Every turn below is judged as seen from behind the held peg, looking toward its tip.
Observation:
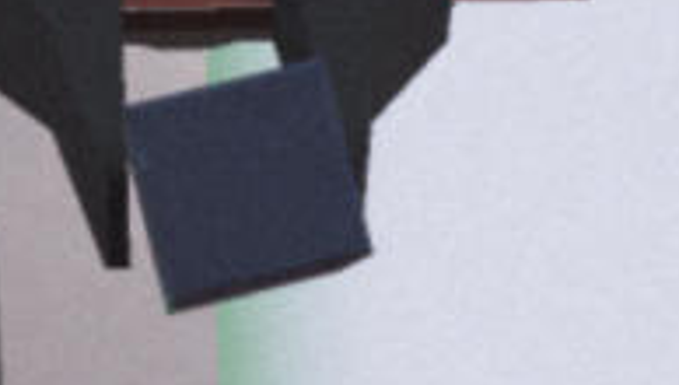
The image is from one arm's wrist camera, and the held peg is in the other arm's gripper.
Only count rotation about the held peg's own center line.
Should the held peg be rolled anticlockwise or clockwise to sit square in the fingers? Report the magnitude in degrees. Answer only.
12° anticlockwise
